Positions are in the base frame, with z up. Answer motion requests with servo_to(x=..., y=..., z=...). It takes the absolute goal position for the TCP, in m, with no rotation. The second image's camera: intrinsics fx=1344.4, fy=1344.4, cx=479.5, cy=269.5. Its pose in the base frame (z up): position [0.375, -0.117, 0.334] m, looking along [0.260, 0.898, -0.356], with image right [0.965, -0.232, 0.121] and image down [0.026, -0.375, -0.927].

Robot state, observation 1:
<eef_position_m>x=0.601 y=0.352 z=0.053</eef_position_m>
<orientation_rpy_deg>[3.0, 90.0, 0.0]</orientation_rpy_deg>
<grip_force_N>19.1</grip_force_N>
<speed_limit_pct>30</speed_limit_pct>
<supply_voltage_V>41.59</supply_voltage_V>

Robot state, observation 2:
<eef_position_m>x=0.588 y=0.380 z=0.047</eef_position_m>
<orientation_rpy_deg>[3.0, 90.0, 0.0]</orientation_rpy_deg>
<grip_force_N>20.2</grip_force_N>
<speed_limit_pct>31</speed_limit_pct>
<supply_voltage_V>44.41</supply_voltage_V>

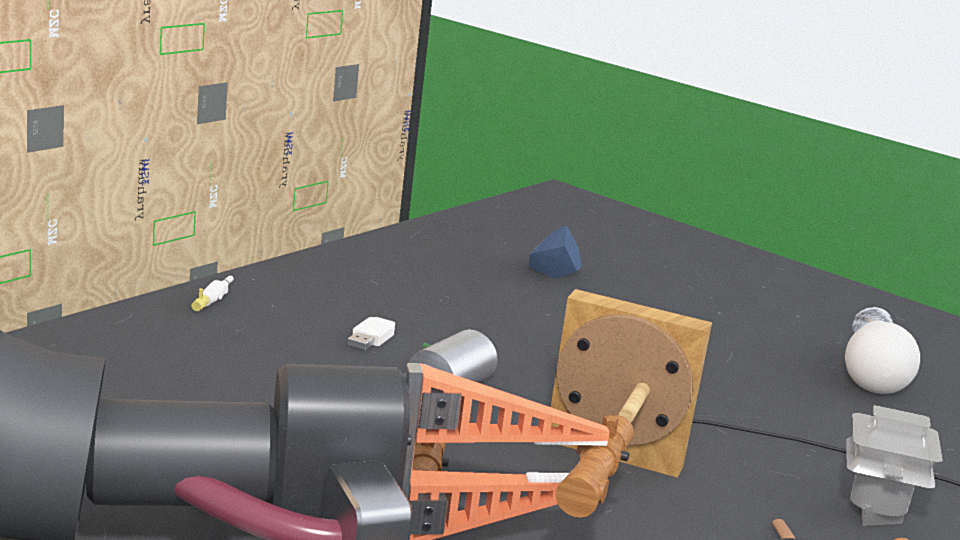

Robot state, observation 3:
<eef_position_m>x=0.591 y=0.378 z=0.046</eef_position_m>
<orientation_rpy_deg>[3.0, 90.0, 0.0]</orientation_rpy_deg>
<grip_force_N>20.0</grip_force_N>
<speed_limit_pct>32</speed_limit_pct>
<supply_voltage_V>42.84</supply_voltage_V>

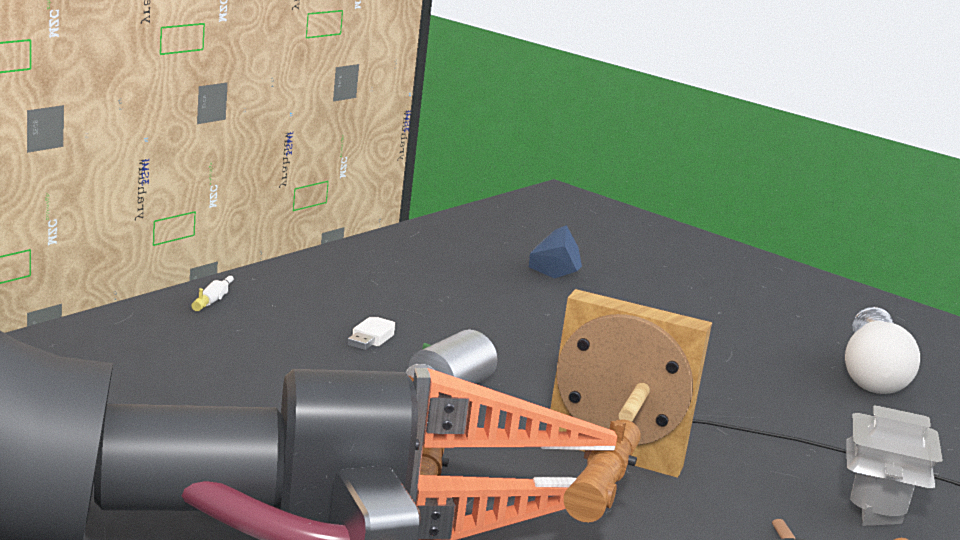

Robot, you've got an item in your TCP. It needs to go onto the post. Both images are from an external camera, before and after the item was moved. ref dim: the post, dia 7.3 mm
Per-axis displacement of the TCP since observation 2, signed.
x=0.003 y=-0.002 z=-0.001

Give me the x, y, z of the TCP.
x=0.591 y=0.378 z=0.046
